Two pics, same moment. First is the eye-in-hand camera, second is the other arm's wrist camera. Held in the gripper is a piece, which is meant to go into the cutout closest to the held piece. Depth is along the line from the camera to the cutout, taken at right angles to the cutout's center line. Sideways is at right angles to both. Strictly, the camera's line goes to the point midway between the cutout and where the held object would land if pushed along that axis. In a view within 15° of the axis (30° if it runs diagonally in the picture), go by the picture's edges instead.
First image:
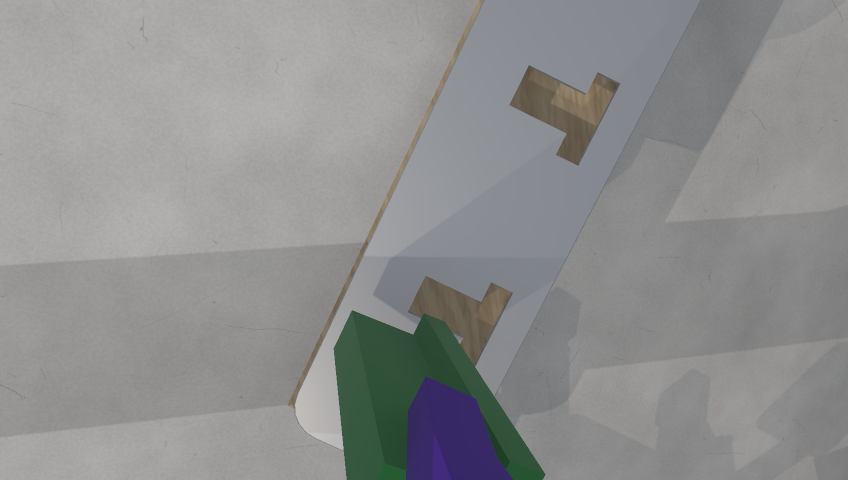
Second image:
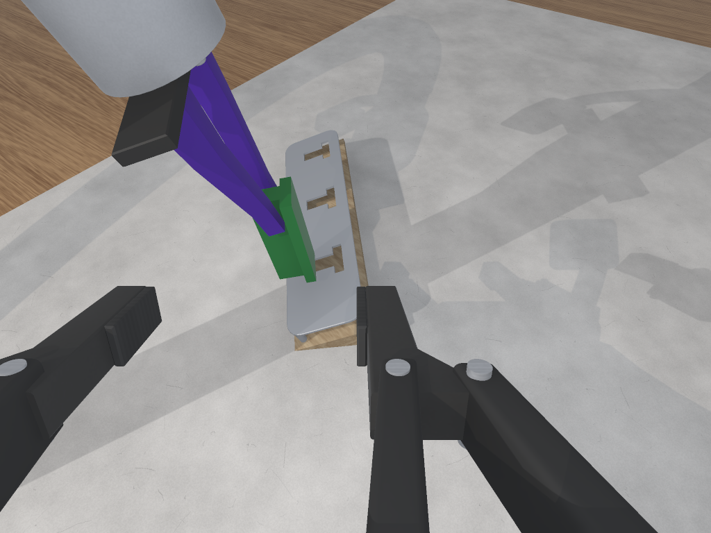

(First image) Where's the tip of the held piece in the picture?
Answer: [384, 345]
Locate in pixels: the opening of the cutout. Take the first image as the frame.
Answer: [455, 312]
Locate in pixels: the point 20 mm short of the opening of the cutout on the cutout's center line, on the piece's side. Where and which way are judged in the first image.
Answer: [459, 331]
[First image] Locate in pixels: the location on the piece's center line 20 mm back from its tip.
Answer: [395, 378]
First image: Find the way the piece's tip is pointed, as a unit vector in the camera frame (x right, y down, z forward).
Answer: [-0.18, -0.21, 0.96]
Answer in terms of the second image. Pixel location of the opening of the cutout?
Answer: [326, 261]
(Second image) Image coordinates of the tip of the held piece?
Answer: [297, 269]
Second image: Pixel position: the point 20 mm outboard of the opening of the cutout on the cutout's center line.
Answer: [315, 245]
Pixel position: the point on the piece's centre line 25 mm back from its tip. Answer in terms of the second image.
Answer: [288, 246]
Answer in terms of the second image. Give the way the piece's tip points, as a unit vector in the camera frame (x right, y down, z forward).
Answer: [0.12, 0.62, 0.78]
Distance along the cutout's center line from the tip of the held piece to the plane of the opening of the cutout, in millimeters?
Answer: 16.1 mm
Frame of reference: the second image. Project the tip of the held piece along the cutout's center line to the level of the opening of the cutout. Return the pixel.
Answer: [307, 282]
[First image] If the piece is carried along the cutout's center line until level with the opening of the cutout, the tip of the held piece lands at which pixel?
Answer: [388, 329]
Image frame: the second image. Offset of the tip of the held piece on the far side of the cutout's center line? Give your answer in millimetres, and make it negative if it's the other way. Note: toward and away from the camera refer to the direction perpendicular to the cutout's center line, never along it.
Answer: -5.9
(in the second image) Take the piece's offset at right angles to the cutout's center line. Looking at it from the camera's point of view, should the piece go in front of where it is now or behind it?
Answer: behind
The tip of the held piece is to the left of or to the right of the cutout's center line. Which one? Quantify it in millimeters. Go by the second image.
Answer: Left, 20.0 mm
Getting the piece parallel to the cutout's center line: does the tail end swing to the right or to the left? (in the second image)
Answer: Left
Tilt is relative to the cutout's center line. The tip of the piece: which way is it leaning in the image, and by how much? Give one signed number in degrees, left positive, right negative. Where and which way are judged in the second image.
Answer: 11.0°
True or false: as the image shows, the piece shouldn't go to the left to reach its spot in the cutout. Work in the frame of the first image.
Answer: True
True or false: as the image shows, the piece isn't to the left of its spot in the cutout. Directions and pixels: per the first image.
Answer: False
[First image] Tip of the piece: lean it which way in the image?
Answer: Right
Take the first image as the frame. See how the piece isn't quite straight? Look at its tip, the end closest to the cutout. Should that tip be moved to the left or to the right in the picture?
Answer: Right
